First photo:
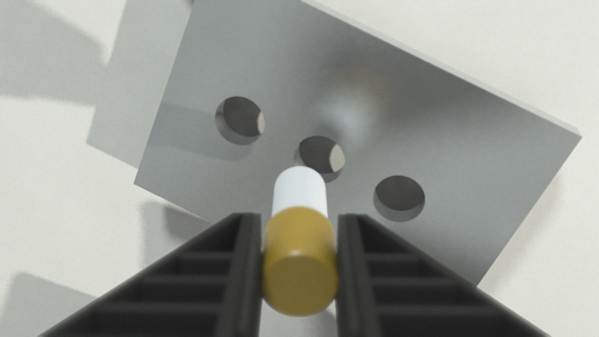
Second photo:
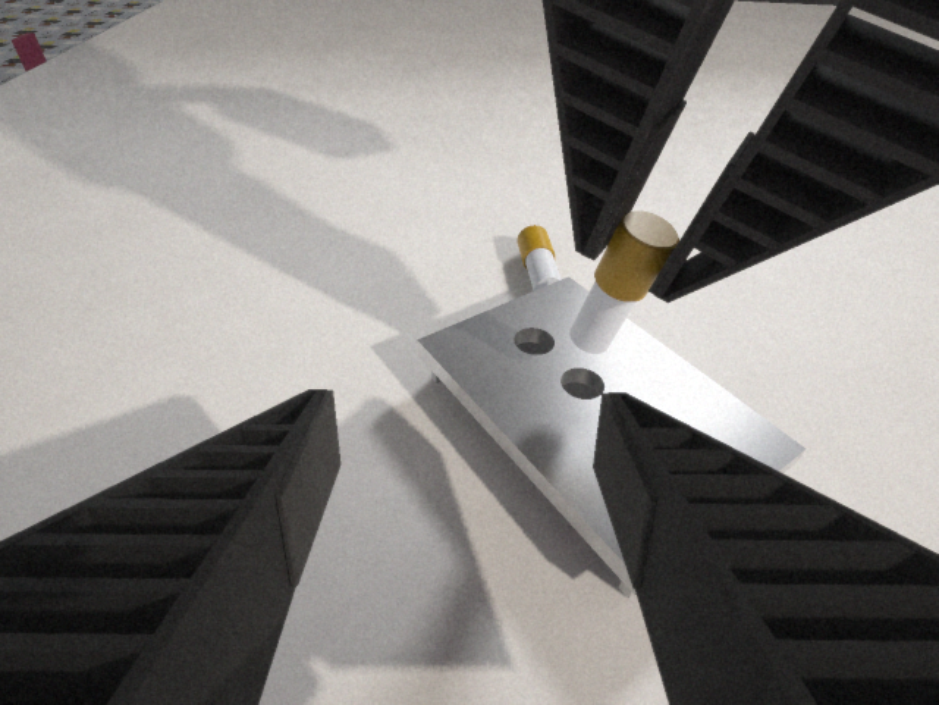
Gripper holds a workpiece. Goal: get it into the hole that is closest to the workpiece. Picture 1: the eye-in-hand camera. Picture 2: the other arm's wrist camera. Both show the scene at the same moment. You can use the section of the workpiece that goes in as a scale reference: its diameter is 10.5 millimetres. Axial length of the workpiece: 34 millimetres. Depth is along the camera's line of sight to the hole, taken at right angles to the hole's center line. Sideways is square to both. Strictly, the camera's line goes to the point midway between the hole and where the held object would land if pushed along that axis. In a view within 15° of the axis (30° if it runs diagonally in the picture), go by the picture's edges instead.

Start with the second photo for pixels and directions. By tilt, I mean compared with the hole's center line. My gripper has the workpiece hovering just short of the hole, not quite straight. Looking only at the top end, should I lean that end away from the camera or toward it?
Away from the camera.

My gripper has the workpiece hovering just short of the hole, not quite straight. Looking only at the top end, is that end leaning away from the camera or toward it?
Toward the camera.

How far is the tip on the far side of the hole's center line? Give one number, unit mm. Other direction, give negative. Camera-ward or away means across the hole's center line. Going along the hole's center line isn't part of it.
0.1

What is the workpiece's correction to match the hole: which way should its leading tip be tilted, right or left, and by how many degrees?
Right, 11 degrees

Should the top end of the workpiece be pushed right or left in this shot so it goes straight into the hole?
Left.

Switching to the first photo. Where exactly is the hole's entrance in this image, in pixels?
(318, 160)

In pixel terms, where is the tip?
(299, 189)

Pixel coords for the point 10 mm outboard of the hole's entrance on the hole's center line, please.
(310, 177)

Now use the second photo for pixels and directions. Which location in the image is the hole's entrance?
(582, 383)

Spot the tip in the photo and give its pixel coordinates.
(589, 337)

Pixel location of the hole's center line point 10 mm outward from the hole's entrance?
(589, 356)

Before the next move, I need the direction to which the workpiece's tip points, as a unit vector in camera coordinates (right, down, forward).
[-0.20, 0.63, 0.75]

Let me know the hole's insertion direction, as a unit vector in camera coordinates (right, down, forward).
[-0.04, 0.73, 0.68]

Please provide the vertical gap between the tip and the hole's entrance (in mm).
15.9

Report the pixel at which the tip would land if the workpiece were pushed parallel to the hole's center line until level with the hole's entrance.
(578, 382)

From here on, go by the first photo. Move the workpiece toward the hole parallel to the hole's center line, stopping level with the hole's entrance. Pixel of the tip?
(314, 160)
